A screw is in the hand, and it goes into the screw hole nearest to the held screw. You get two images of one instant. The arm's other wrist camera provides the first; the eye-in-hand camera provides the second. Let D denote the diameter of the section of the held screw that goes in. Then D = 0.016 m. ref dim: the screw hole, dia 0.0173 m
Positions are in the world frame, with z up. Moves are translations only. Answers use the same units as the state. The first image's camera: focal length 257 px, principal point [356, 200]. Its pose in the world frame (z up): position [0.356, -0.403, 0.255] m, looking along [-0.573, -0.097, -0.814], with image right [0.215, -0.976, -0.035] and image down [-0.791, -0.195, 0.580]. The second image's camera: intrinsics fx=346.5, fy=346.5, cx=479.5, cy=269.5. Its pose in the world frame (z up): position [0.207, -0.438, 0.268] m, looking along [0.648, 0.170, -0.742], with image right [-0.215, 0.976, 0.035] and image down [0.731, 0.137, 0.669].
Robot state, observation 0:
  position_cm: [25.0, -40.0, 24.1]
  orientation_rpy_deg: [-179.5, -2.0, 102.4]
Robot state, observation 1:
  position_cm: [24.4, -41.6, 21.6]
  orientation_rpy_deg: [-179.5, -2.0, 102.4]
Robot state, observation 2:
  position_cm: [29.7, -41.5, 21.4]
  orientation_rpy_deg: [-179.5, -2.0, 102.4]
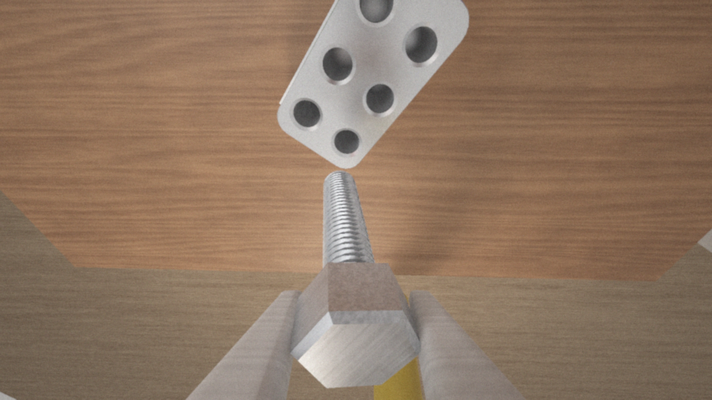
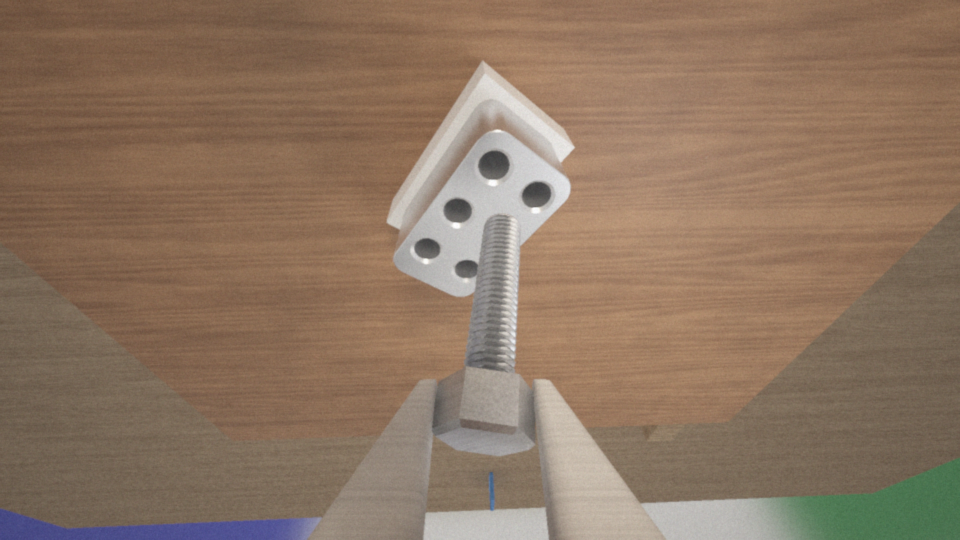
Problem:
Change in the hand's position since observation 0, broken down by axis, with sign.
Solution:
[4.7, -1.5, -2.7]
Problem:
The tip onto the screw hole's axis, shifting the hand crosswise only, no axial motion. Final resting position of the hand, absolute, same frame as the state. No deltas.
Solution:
[29.6, -41.5, 21.4]
